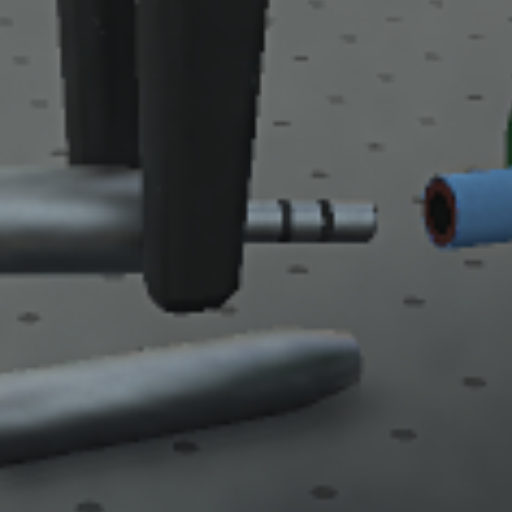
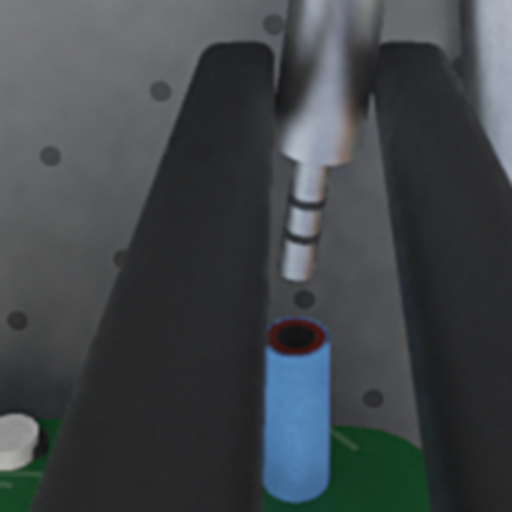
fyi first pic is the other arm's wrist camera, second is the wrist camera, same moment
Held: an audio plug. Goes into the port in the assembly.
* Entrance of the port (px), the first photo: [440, 213]

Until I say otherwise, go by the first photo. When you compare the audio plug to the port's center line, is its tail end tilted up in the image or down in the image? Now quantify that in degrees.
6.3 degrees up

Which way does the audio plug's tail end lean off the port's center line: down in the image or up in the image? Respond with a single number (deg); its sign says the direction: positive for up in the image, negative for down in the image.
6.3

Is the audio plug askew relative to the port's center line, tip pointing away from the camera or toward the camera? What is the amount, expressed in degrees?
5.8 degrees toward

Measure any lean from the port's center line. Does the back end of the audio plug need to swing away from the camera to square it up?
No
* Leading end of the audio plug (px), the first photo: [373, 221]
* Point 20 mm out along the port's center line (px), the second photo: [296, 138]
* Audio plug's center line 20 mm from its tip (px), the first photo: [141, 221]
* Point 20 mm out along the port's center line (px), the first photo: [227, 238]
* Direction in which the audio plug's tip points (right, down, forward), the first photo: [0.93, -0.04, 0.35]
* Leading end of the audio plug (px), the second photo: [295, 273]
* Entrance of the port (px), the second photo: [295, 336]
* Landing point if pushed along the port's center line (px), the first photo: [440, 213]
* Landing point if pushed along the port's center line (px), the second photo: [295, 337]

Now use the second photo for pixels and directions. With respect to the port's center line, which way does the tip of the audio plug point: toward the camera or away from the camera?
Away

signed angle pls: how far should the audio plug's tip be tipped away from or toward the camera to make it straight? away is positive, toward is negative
-3.8°
